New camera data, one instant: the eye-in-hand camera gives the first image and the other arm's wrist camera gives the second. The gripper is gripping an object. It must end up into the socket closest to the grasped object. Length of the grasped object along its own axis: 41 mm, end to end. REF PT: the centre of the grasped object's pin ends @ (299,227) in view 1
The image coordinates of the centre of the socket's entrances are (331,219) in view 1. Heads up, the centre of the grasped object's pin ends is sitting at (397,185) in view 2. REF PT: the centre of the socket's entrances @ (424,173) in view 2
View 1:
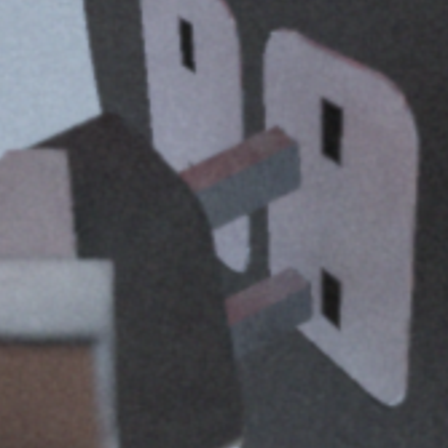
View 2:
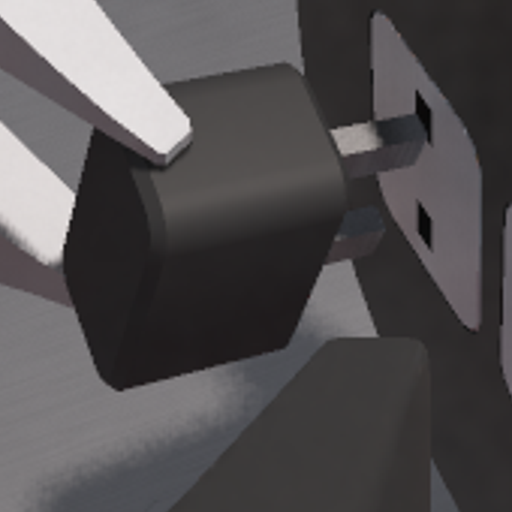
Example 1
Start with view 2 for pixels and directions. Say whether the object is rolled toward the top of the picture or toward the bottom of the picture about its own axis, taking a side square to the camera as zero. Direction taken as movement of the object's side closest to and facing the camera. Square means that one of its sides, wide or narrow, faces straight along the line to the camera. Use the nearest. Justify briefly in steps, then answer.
Across its leading end, its midline runs from (391,173) to (402,197)
Square to the camera, that would run from (393,170) to (400,199)
So it's rolled about 29° toward the top of the picture
Final answer: up
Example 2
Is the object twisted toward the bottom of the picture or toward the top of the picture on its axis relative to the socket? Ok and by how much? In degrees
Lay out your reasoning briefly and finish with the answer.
Across its leading end, its midline runs from (391,173) to (402,197)
Matched to the socket, that would run from (390,175) to (403,195)
So it's rolled about 13° toward the bottom of the picture
Final answer: down, 13°
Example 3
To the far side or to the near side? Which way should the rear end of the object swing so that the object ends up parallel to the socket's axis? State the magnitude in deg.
far side, 8°
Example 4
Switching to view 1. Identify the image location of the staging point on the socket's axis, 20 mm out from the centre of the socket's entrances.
(177,262)
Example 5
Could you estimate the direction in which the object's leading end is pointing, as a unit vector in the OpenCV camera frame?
[0.86, -0.45, 0.22]
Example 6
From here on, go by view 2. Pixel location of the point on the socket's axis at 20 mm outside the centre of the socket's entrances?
(288,226)
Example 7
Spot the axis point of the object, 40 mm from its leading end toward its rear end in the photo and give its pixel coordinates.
(110,248)
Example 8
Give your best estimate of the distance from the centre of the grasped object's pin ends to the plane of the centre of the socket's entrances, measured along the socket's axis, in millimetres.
4.2 mm
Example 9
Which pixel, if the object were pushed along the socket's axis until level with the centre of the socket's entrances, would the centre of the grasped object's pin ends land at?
(424,174)
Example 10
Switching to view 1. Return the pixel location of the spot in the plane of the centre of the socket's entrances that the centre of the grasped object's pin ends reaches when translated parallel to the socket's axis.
(330,218)
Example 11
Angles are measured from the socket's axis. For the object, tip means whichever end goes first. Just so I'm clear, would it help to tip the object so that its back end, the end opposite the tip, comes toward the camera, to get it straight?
Yes
